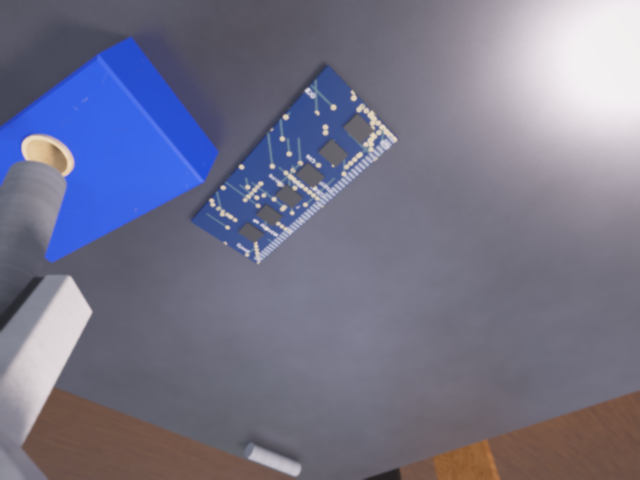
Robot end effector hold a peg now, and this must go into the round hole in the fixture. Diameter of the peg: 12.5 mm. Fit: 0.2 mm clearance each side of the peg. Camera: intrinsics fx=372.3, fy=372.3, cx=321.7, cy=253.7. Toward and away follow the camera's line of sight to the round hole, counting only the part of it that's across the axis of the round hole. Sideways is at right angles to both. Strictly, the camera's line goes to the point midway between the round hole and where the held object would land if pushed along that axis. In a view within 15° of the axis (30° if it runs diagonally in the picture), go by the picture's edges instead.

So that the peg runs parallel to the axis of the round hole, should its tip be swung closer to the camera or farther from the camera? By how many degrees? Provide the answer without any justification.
6 degrees closer

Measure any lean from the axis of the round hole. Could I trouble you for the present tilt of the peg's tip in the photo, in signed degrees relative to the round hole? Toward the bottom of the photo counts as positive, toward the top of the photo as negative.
-16°

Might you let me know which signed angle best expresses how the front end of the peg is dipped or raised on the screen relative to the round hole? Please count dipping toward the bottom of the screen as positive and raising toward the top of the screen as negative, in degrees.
-16°

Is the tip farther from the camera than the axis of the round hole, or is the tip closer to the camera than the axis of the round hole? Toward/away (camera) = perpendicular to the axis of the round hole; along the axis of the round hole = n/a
Closer

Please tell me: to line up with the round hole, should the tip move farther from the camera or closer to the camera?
Farther
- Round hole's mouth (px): x=47, y=157
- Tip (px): x=38, y=180
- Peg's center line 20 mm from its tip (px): x=16, y=235
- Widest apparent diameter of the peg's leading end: 60 px
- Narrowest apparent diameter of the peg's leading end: 35 px
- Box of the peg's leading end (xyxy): [8, 160, 66, 198]
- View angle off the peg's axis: 43 degrees
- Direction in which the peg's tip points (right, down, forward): [-0.22, -0.76, 0.61]
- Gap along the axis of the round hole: 31.1 mm
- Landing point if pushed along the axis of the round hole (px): x=93, y=132
